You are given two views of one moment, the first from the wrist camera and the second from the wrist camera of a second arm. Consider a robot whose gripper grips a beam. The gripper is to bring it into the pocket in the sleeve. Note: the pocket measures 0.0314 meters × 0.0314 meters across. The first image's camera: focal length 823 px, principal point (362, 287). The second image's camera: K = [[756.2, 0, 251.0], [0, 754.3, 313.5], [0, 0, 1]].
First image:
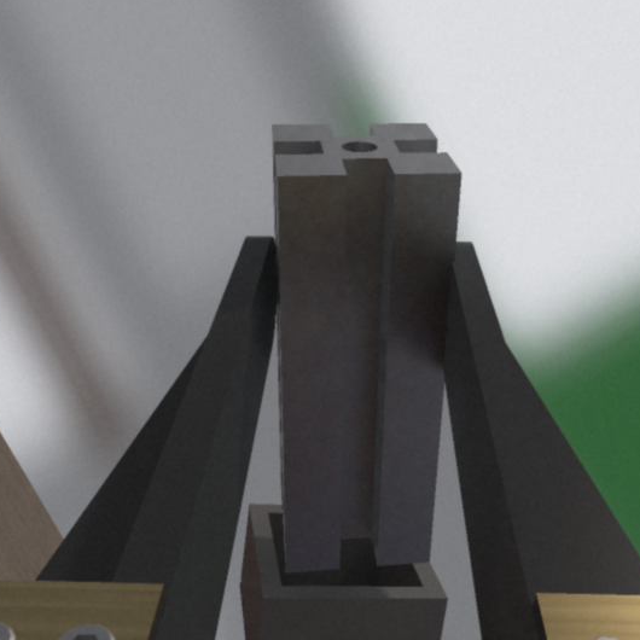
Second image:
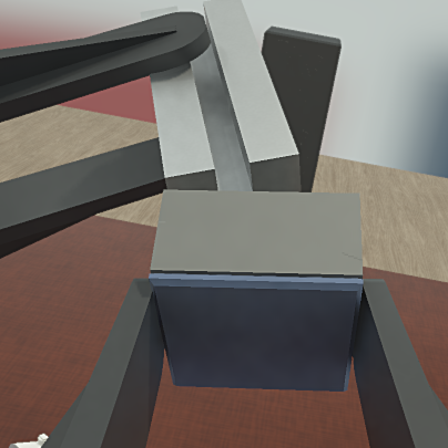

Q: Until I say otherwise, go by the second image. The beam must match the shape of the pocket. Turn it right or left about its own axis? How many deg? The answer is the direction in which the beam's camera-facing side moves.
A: 3 degrees right

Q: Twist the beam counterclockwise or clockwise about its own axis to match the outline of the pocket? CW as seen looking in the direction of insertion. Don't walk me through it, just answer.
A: Counterclockwise

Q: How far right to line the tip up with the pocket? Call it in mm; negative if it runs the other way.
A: 5.9

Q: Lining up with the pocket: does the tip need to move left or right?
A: Right

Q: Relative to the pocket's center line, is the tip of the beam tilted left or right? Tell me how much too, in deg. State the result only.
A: 12 degrees right

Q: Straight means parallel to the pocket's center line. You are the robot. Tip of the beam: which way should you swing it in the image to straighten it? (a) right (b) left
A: b

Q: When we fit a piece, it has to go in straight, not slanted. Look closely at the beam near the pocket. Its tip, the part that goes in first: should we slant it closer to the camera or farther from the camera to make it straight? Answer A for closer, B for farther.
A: B

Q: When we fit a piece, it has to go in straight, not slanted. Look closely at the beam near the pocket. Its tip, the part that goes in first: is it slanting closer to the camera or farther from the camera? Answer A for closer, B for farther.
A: A

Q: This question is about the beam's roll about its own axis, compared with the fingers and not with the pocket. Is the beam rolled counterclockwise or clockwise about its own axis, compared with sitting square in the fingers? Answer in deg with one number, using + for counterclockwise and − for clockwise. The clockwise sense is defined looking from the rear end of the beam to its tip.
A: 8

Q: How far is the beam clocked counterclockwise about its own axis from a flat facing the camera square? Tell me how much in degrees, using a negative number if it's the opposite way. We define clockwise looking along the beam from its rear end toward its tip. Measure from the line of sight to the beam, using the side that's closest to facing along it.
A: 5
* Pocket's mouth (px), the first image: (341, 547)
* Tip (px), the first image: (350, 517)
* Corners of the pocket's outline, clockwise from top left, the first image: (268, 512), (390, 515), (423, 586), (281, 586)
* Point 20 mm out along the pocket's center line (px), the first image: (352, 468)
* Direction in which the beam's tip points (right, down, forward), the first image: [-0.03, 0.89, 0.45]
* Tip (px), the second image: (239, 218)
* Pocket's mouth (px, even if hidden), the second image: (262, 254)
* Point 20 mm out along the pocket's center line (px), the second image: (266, 190)
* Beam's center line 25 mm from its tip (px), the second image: (224, 158)
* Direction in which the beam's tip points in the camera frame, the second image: [0.16, 0.70, -0.69]
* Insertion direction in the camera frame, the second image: [-0.06, 0.82, -0.57]
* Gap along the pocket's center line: 11.0 mm
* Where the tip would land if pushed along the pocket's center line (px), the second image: (236, 254)
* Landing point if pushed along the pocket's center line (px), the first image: (343, 561)
